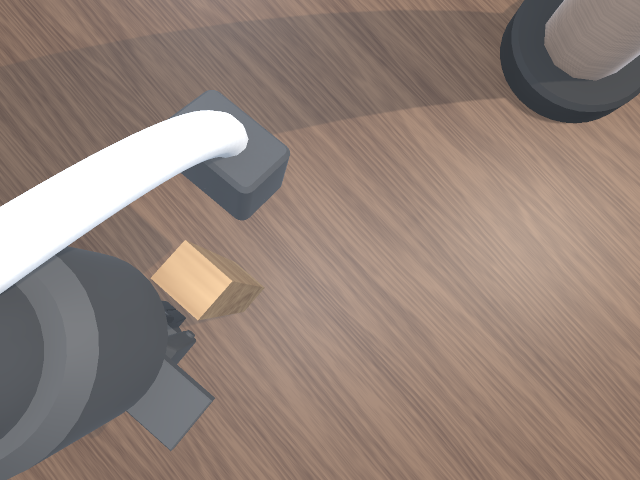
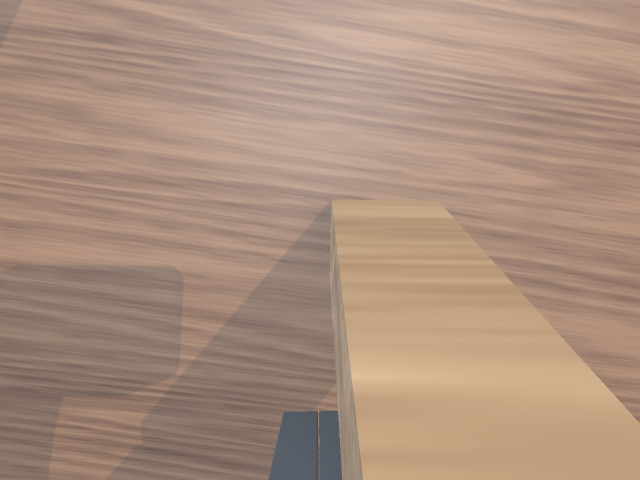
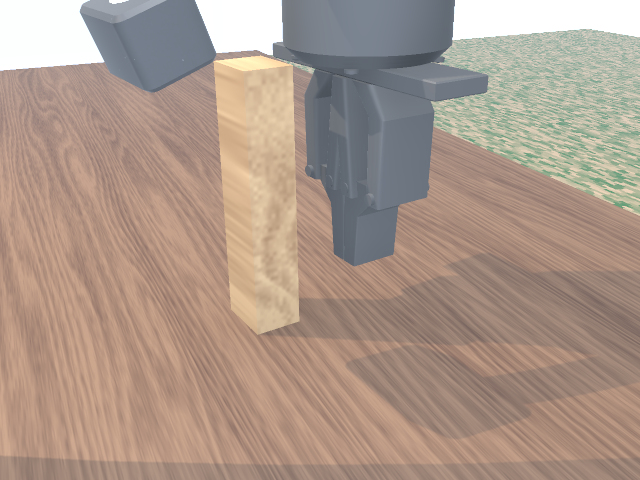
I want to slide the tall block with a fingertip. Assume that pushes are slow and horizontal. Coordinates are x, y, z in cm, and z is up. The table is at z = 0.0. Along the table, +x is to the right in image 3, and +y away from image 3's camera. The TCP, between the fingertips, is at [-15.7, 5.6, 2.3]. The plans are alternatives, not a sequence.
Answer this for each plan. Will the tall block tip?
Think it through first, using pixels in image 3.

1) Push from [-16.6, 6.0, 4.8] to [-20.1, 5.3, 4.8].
Center of mass: [259, 198]
Path: [342, 192] to [252, 200]
The push is 4.8 cm up, and the edge of the base is 0.9 cm past the center of mass.
Tipping takes table friction over about 0.2, and most tables have more.
Answer: Yes.

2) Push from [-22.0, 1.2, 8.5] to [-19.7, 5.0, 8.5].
Center of mass: [259, 198]
Path: [174, 137] to [258, 108]
The push is 8.5 cm up, and the edge of the base is 1.1 cm past the center of mass.
Tipping takes table friction over about 0.1, and most tables have more.
Answer: Yes.
